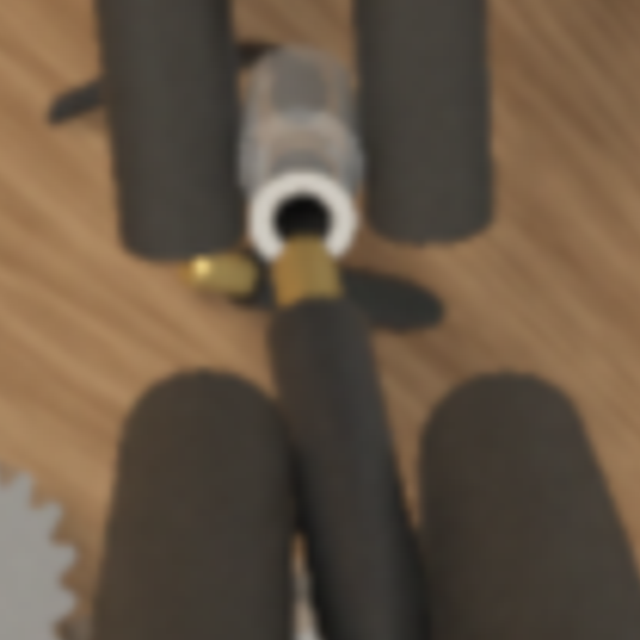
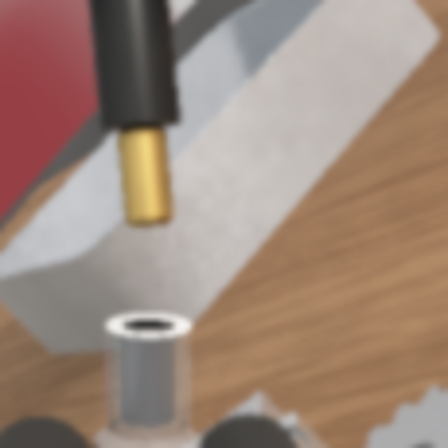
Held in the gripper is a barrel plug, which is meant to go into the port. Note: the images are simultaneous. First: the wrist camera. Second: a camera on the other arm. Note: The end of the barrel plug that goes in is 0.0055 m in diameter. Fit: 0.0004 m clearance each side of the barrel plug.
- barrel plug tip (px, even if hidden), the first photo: [302, 257]
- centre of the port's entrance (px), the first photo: [302, 221]
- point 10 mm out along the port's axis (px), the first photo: [303, 264]
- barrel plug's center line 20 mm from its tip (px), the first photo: [330, 405]
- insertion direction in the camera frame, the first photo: [-0.05, -0.53, 0.85]
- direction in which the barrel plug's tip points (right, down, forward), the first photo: [-0.15, -0.71, 0.69]
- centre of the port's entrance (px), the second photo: [148, 325]
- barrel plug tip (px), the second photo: [150, 226]
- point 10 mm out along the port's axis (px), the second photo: [149, 237]
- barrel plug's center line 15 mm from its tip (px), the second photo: [137, 90]
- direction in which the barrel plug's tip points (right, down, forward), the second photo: [0.09, 0.98, 0.16]
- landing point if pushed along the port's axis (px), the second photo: [149, 328]
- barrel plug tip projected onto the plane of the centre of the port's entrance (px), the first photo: [301, 208]

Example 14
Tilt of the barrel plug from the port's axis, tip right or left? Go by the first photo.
left

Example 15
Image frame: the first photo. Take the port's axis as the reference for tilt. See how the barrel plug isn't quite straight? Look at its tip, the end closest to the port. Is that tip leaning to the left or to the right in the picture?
Left

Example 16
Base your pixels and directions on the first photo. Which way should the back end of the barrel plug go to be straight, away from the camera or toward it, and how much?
Toward the camera, 13 degrees.

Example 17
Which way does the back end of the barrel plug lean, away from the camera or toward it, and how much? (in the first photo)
Away from the camera, 13 degrees.

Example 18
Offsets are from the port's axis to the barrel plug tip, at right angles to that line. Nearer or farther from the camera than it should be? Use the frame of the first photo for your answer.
nearer

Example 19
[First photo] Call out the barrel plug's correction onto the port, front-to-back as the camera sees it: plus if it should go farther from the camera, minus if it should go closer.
+1 mm
